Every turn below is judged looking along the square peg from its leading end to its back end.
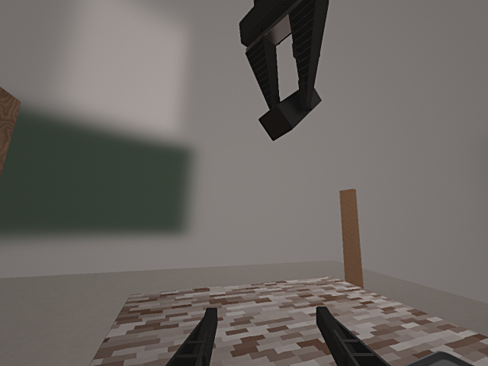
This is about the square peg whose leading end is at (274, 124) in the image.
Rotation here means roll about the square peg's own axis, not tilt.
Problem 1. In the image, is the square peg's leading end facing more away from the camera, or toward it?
toward
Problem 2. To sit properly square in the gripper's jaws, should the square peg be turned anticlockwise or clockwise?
clockwise
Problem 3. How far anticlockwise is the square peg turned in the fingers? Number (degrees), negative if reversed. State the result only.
+10
